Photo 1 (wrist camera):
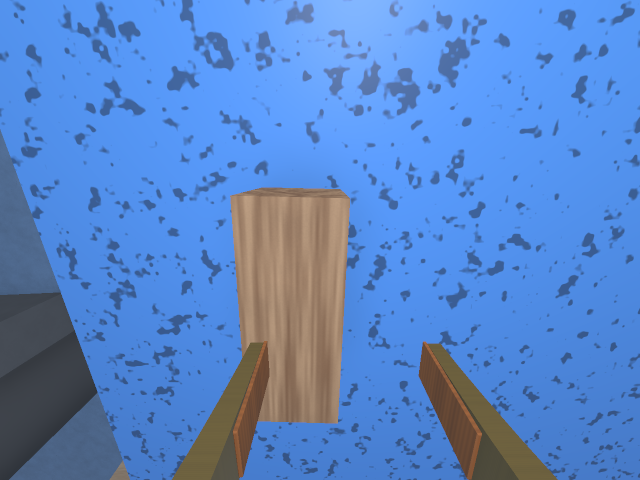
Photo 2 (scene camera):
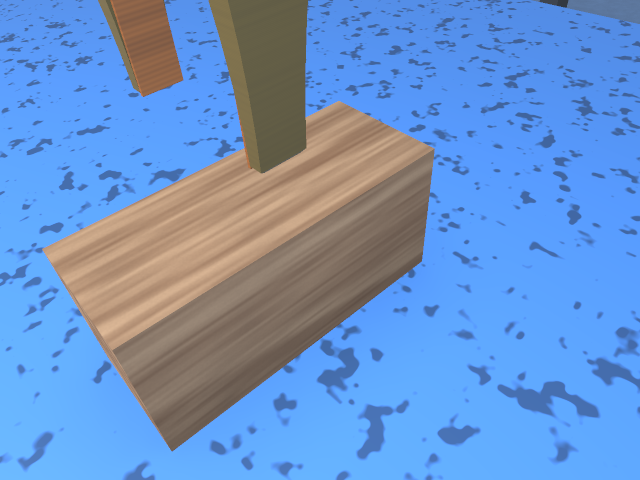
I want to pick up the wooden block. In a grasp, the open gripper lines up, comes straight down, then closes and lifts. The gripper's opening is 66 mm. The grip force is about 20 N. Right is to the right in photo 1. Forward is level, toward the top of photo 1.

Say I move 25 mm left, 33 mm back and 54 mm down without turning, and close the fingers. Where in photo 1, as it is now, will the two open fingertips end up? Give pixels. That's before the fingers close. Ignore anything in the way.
[251, 340] and [347, 341]

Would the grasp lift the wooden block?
Yes.
